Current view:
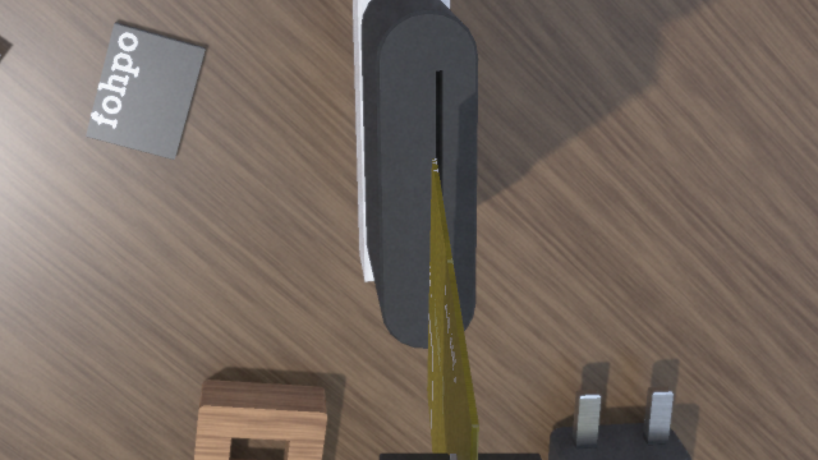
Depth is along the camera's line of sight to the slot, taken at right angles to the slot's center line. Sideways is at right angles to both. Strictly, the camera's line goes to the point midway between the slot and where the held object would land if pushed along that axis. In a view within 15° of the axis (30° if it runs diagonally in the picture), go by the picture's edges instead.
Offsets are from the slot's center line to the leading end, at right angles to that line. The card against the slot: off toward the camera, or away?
away
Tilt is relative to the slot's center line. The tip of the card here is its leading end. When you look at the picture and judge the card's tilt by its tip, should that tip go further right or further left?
The tip should go further left.
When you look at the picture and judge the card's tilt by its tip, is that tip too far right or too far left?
The tip is too far right.
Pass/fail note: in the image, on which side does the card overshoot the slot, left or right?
Left
